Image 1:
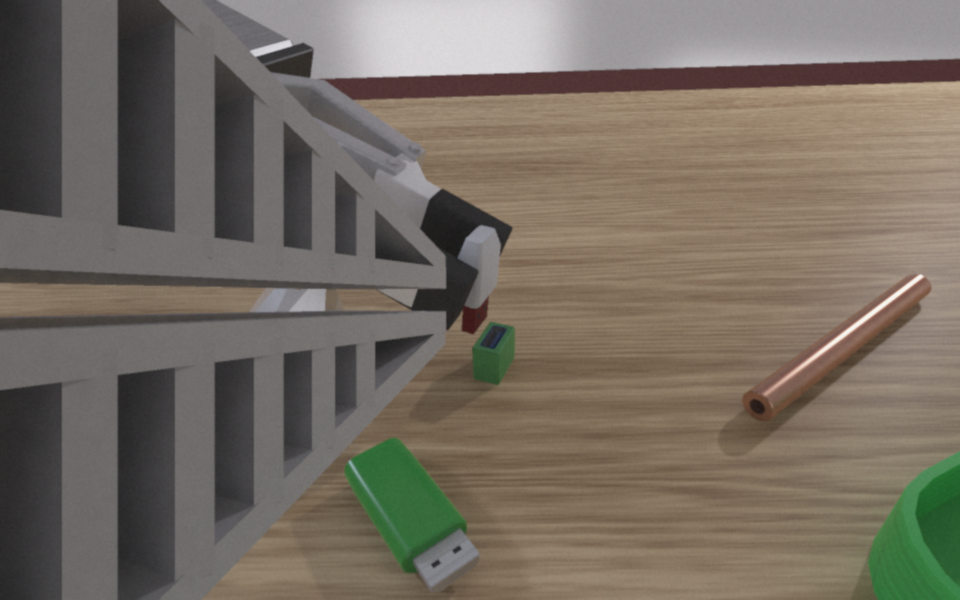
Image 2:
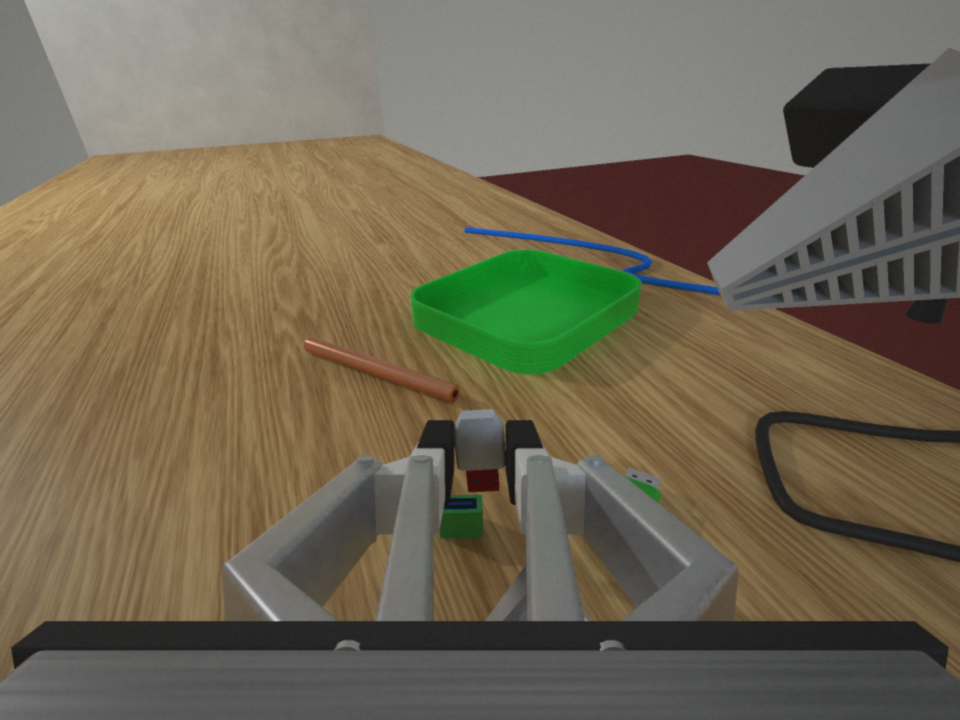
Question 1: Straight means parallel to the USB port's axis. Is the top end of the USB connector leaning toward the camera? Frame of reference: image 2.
No

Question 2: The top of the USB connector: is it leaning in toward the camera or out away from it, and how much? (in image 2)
Out away from the camera, 5 degrees

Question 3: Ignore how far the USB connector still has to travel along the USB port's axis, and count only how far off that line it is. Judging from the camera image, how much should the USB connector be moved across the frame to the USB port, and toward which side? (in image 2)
9.4 mm toward the left

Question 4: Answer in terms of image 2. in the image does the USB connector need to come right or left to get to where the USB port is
left

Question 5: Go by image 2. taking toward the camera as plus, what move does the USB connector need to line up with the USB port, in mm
-3.5 mm

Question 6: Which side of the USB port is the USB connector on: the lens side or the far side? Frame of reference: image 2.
the lens side

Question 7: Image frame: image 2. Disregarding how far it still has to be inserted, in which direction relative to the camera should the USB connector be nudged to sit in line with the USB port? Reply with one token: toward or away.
away

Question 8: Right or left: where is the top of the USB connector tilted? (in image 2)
left

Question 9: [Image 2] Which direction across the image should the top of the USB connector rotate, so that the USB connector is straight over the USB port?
Right
